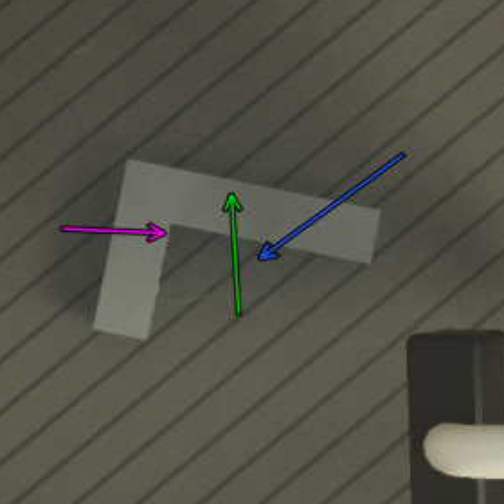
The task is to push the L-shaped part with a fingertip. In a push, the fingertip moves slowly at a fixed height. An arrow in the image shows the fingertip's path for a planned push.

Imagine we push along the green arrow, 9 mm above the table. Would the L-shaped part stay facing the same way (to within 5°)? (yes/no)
no

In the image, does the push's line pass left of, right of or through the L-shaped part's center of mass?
Right of it

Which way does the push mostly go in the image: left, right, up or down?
up
